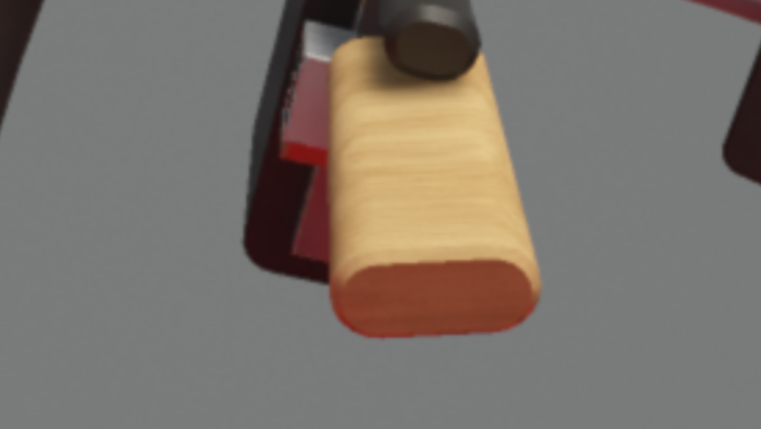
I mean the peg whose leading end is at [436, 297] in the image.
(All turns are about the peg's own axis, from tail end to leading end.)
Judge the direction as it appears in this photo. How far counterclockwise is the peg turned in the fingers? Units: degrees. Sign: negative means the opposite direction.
18
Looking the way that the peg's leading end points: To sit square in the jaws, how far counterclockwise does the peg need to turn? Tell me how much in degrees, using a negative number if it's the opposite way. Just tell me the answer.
18
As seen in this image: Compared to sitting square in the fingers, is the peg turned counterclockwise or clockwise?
Counterclockwise
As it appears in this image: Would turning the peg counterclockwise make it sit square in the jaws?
No
